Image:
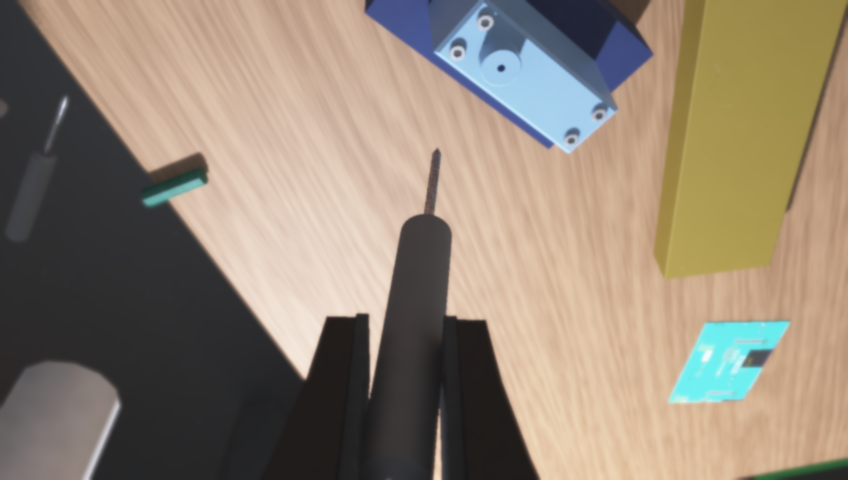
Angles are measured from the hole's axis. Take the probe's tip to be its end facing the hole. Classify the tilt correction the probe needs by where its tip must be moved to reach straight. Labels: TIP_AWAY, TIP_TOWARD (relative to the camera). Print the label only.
TIP_TOWARD
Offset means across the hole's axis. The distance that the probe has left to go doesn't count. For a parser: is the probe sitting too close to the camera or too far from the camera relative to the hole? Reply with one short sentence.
It is too close to the camera.
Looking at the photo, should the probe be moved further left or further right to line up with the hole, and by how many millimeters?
Further right, 21.6 mm
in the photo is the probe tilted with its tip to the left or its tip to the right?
right
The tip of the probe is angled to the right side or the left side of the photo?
It is angled to the right side.
